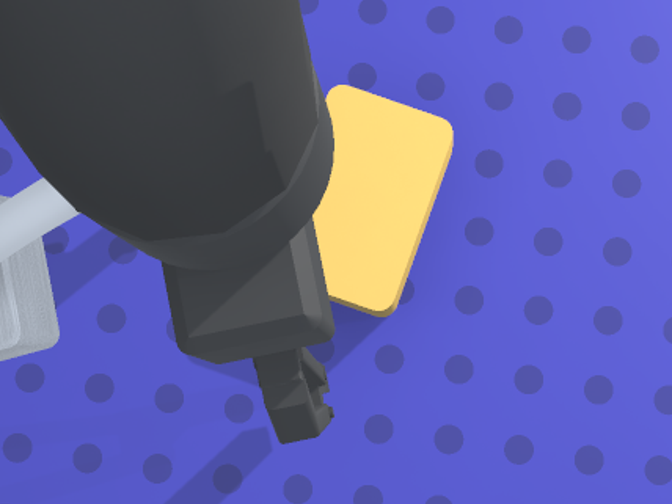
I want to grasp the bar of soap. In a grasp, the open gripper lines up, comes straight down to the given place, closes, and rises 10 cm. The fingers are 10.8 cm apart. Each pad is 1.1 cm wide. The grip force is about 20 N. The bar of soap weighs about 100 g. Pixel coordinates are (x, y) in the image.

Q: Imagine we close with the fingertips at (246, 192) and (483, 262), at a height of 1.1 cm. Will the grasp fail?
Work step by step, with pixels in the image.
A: Way in: clear.
The fingers overlap it by 1.5 cm from their tips.
Width at the pads: 5.6 cm
Once gripped, the pads press on it head-on.
Weight: about 100 g
Center of mass: (362, 203), 1.0 cm horizontally from the middle of where it's gripped
The pads can hold that.
Answer: No.
